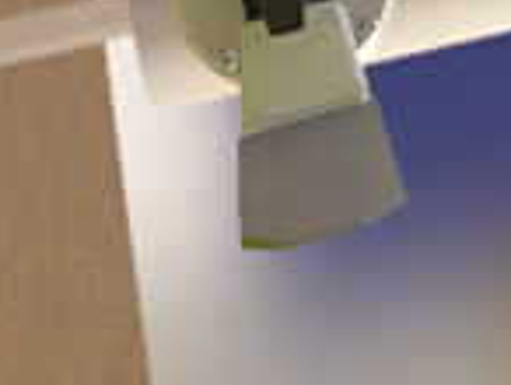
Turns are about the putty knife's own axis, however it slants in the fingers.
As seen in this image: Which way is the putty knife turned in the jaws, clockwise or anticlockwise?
anticlockwise
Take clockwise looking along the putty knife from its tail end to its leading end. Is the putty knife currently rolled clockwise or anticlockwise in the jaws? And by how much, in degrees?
clockwise, 2.9 degrees
